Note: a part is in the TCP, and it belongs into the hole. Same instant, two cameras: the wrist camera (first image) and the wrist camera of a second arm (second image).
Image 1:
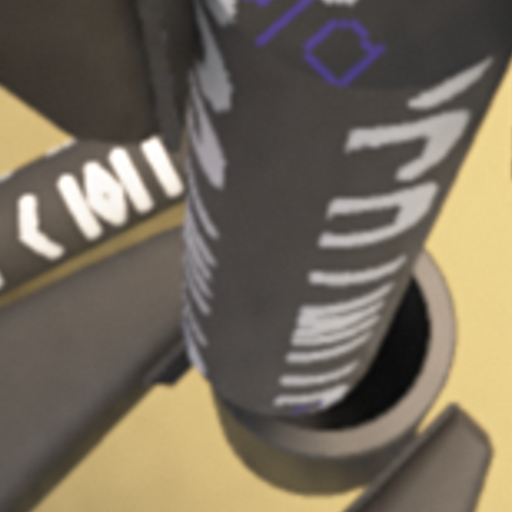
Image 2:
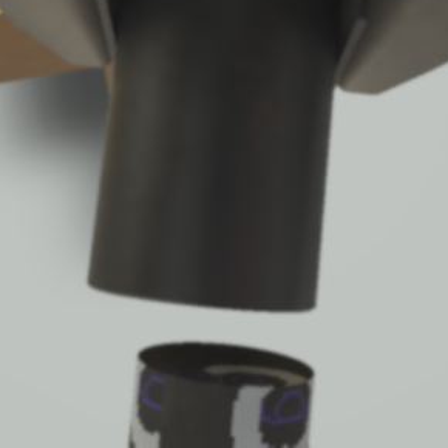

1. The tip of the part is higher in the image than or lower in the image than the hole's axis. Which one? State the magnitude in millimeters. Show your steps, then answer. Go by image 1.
Tip at (281,317), hole at (328,328)
Gap along the axis ≈ 6.3 mm
Pushed straight in, it lands at (281,327)
Its miss has a component of 0.4 px up in the image
Scale that way ≈ 9.93 px/mm
Offset = 0.4 / 9.93 = 0.0 mm
Final answer: 0.0 mm
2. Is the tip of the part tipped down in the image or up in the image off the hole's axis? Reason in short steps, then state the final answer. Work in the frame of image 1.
Tip at (281,317)
50 mm back along its center line: (320,156)
If it were straight, that would be at (281,198)
The difference has a component of 42.6 px up in the image
At about 13.5 px/mm, that's 42.6 / 13.5 = 3.2 mm
Its back end leans asin(3.2 / 50) = 4° that way, so its tip points down in the image
Final answer: down
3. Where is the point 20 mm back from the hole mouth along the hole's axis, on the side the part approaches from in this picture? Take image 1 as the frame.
(333,292)
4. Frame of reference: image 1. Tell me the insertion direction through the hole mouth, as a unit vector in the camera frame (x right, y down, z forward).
[-0.04, 0.26, 0.96]
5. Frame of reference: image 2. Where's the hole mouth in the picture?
(201,297)
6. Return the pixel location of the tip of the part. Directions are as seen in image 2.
(226,362)
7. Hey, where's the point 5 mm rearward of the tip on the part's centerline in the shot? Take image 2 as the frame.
(221,409)
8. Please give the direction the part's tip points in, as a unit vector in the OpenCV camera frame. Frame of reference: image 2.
[0.10, -0.99, 0.08]
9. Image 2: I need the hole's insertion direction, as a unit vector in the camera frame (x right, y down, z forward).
[0.10, -0.98, 0.16]
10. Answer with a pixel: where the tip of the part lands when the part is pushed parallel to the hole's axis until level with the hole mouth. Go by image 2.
(231,302)
